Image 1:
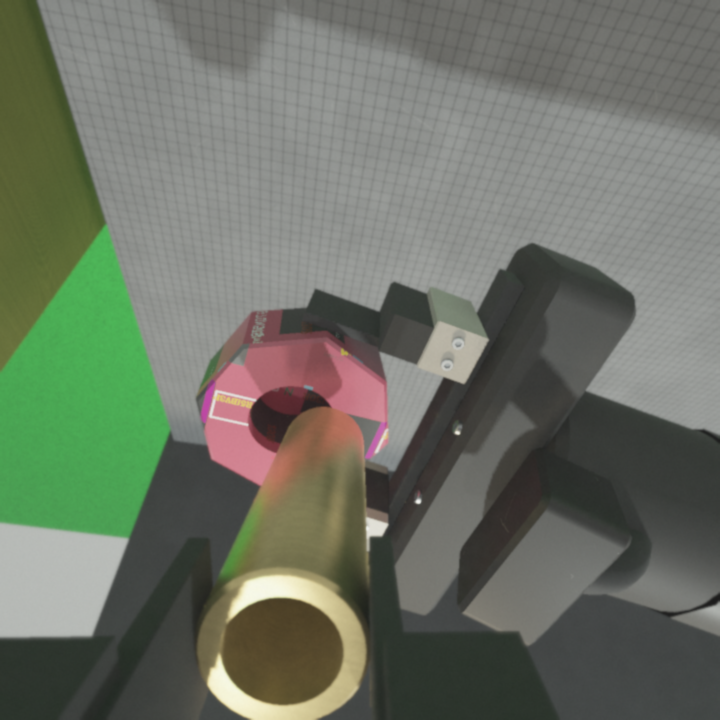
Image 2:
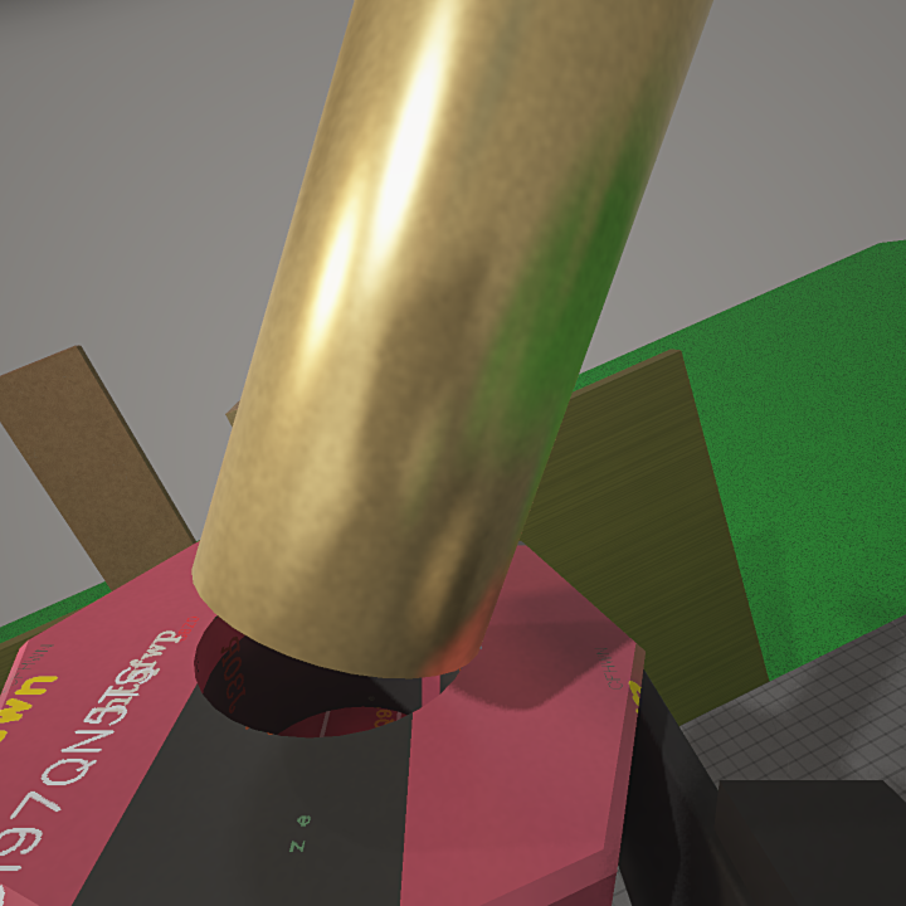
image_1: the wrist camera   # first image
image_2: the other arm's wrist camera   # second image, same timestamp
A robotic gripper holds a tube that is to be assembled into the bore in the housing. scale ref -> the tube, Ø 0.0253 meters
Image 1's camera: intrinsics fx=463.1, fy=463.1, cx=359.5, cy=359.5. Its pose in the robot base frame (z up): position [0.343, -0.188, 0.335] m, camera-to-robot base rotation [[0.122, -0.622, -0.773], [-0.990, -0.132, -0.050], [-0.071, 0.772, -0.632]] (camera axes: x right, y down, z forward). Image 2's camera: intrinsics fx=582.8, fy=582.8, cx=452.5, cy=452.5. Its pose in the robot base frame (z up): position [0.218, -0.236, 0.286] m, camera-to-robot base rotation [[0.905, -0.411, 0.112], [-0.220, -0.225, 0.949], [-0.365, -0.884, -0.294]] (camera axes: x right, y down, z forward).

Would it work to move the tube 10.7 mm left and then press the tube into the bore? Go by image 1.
No. Swing the tube's tail end 6° right and 20° away from the camera, pivoting on its tip. Then make that move, and push it straight in.
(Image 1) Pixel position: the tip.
(324, 445)
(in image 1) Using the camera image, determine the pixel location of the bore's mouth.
(291, 422)
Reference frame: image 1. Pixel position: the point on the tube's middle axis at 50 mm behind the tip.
(307, 527)
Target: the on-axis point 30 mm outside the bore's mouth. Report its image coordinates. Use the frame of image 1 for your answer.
(287, 487)
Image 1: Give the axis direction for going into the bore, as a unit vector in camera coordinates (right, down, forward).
[-0.09, -0.50, 0.86]
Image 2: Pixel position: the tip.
(345, 592)
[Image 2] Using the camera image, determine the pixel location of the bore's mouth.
(338, 632)
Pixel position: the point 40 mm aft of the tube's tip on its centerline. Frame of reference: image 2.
(494, 130)
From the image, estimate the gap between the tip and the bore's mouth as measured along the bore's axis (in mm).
11.7 mm
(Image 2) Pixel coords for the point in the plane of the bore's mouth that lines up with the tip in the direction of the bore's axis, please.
(350, 700)
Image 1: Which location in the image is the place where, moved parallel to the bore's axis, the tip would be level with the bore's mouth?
(323, 422)
